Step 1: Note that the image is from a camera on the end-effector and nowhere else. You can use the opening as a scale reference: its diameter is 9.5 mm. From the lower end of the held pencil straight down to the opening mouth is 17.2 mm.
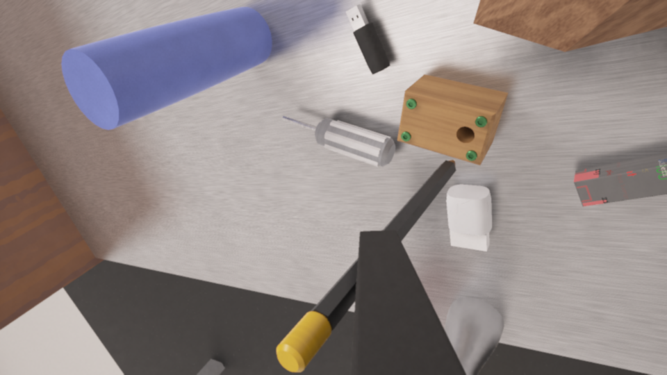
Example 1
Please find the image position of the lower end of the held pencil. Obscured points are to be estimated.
(454, 160)
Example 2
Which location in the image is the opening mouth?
(465, 134)
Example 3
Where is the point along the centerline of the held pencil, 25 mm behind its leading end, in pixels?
(439, 178)
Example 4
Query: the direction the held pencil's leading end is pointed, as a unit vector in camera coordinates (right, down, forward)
[0.51, -0.38, 0.77]
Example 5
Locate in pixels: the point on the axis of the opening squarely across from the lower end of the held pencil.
(456, 148)
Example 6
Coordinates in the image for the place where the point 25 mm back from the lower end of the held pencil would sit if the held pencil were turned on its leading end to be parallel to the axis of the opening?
(438, 184)
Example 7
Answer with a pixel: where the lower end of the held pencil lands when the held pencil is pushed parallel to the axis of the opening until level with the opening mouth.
(463, 146)
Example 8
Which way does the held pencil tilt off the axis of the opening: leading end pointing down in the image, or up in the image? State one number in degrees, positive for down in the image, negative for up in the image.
7
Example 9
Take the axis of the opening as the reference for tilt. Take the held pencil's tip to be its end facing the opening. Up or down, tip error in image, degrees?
Down 7°
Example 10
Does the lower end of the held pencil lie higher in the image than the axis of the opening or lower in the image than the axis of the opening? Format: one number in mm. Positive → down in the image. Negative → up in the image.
7
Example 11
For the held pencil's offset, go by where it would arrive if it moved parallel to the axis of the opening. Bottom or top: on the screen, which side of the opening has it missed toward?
bottom
